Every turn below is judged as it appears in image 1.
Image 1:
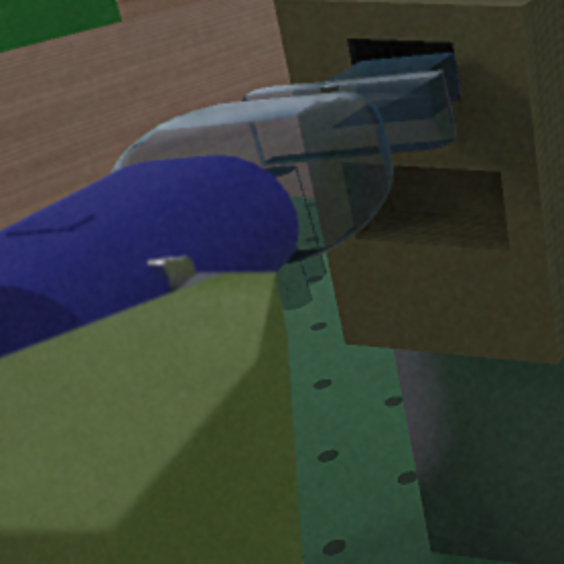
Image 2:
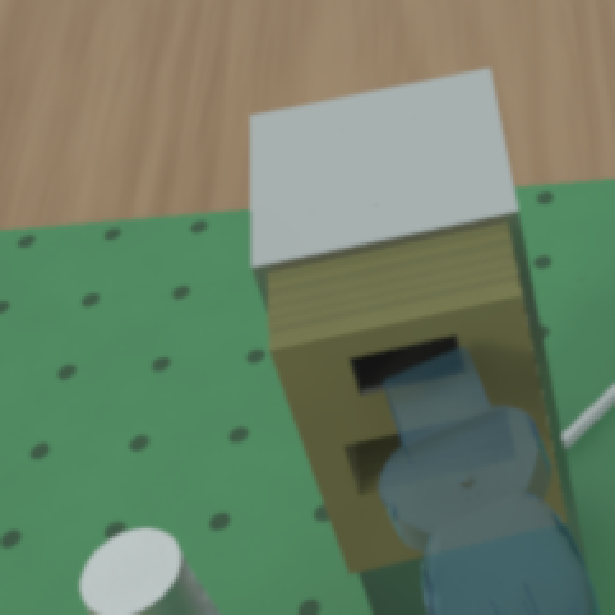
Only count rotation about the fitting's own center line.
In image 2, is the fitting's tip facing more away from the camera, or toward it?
away
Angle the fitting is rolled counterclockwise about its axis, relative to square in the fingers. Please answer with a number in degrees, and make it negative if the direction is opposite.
+6
